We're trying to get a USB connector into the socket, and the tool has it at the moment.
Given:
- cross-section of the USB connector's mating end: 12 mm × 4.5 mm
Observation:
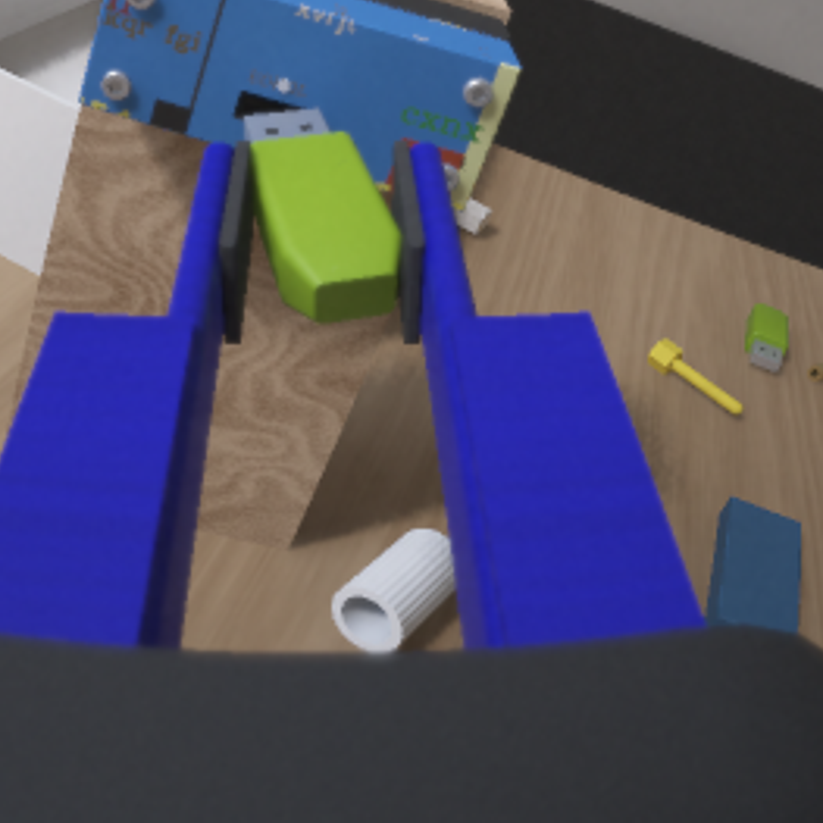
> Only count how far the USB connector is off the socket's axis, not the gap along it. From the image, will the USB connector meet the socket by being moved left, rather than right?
Yes
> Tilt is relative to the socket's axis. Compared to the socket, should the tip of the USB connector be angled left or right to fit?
Right.
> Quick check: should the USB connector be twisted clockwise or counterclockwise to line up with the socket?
clockwise
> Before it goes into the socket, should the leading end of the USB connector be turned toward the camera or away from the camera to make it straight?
away
